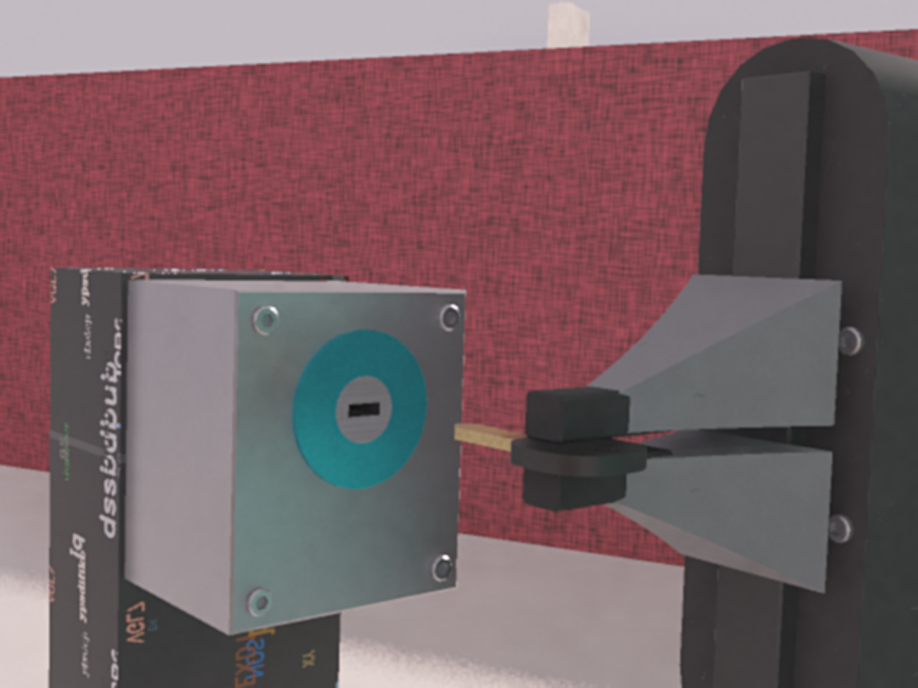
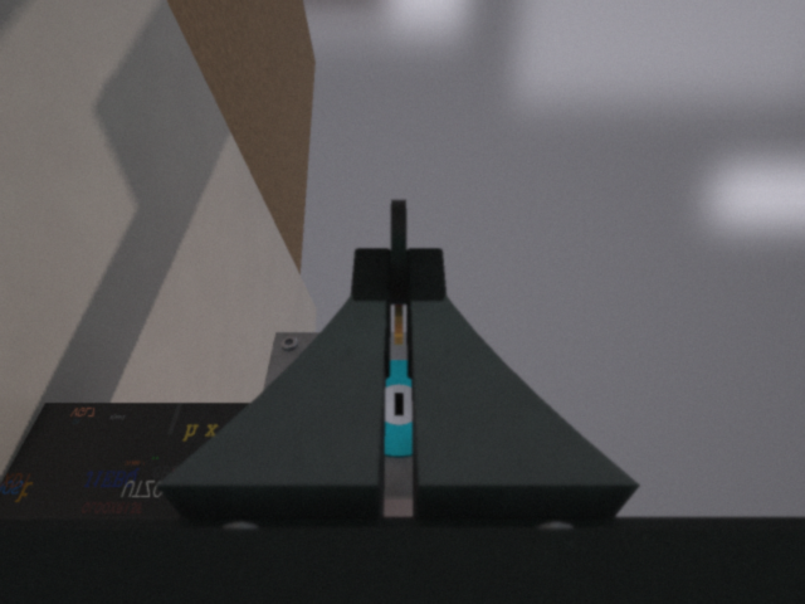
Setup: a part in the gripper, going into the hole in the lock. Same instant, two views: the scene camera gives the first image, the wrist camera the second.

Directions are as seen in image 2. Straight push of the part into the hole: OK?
Yes. It's lined up and straight, so push it straight in.
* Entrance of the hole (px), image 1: (364, 409)
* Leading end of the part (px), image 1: (459, 429)
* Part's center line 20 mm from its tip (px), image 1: (538, 446)
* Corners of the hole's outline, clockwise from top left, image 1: (348, 404), (380, 401), (379, 415), (347, 417)
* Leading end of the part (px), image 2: (398, 342)
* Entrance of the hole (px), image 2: (398, 404)
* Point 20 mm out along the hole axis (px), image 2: (398, 361)
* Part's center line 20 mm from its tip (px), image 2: (398, 283)
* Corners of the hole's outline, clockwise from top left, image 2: (394, 392), (403, 392), (403, 415), (394, 415)
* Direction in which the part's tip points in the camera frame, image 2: [0.00, 0.69, 0.72]
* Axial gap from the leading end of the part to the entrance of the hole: 28.3 mm
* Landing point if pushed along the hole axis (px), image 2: (398, 404)
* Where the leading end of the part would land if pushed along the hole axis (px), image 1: (365, 409)
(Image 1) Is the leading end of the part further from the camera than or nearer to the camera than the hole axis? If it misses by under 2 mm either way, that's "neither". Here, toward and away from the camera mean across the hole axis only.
neither
